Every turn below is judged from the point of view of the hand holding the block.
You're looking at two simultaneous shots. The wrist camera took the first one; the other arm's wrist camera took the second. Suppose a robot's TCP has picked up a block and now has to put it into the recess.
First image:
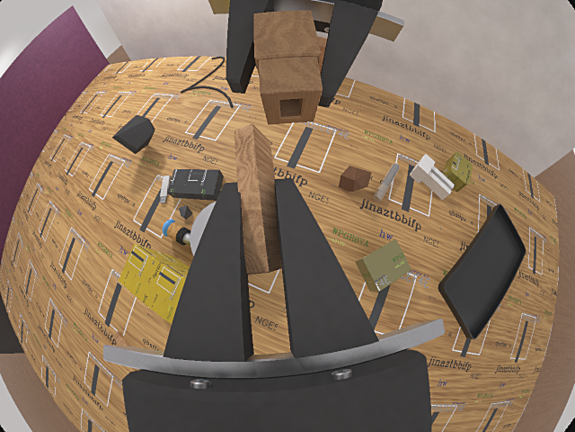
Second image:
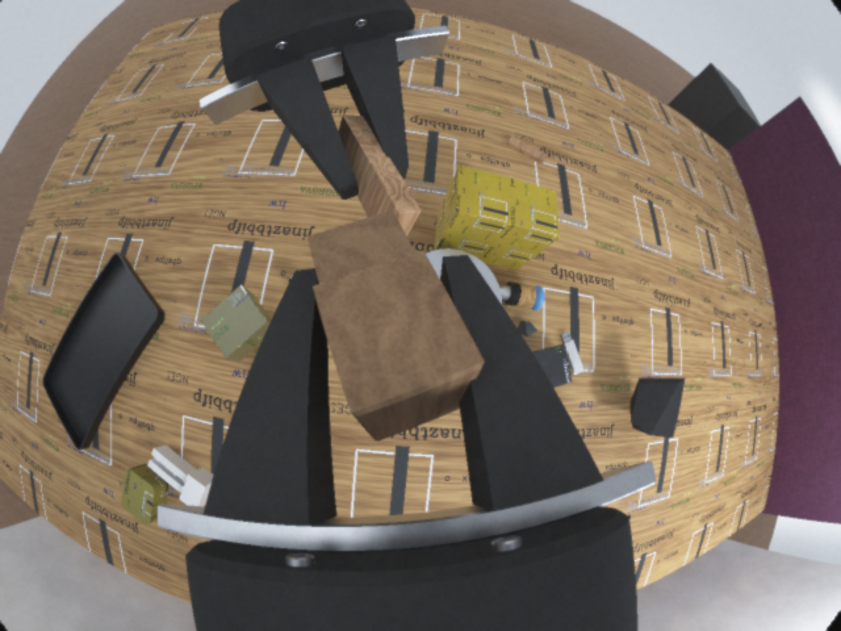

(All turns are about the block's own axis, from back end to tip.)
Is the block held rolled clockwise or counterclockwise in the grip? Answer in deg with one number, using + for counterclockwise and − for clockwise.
23

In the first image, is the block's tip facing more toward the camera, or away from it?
Away
